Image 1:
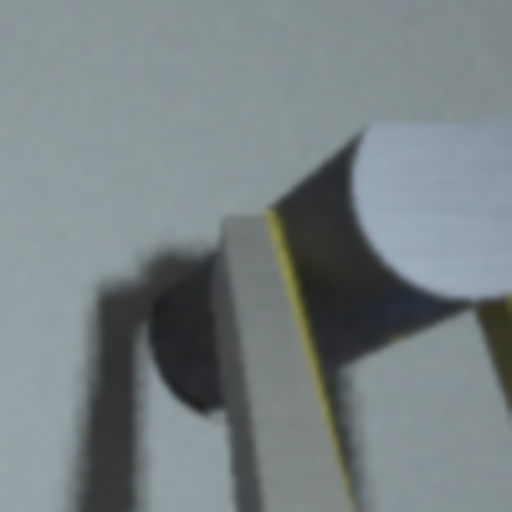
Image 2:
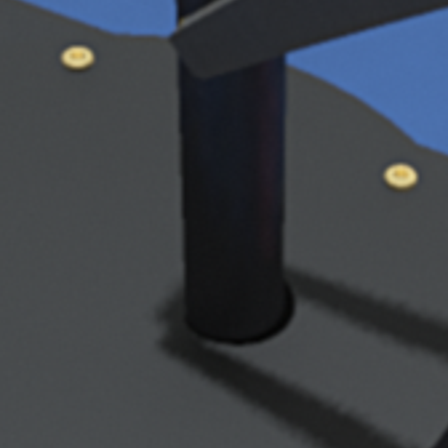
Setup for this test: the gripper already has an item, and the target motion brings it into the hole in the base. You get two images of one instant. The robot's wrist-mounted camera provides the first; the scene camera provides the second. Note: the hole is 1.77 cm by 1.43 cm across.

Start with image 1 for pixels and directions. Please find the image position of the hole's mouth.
[238, 337]
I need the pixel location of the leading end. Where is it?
[229, 333]
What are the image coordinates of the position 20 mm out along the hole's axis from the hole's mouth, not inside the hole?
[277, 321]
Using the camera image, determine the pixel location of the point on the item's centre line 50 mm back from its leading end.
[356, 255]
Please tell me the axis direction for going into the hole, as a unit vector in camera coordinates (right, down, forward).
[0.05, 0.09, 1.00]
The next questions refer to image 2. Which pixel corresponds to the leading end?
[232, 303]
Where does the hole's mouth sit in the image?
[237, 302]
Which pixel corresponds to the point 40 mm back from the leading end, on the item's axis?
[230, 93]
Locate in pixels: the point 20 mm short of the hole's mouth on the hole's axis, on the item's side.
[240, 207]
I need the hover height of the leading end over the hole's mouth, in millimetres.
1 mm
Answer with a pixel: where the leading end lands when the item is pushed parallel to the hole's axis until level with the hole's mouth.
[232, 305]
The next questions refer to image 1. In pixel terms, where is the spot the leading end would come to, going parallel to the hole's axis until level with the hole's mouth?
[228, 333]
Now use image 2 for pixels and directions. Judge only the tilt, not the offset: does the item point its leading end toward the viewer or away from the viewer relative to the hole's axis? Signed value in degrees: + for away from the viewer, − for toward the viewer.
-3
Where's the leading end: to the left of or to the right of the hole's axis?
Left
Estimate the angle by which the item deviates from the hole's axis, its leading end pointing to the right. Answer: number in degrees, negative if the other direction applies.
2
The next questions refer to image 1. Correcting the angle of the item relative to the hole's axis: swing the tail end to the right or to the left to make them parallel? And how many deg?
Left, 1 deg
